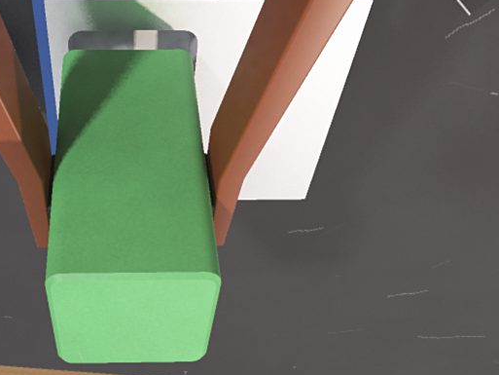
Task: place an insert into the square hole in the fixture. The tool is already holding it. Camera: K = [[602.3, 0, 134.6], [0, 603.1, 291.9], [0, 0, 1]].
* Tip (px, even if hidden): (127, 102)
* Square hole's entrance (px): (132, 87)
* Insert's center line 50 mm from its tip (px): (130, 216)
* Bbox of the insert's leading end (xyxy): [65, 50, 188, 146]
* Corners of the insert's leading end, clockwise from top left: (65, 51), (188, 50), (180, 145), (74, 146)
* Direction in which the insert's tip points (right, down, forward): [-0.02, -0.82, 0.58]
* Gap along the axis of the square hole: 6.7 mm
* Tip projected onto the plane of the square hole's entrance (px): (127, 89)

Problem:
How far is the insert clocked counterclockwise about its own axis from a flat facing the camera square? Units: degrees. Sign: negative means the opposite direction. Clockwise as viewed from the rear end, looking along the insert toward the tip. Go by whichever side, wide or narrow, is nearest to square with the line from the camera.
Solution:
-1

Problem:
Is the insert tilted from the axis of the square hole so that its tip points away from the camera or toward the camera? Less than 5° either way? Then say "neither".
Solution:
neither

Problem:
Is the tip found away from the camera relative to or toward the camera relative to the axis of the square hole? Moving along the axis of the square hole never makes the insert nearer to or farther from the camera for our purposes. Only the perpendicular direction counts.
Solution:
Away

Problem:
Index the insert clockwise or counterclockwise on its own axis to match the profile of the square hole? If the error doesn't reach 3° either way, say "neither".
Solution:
neither
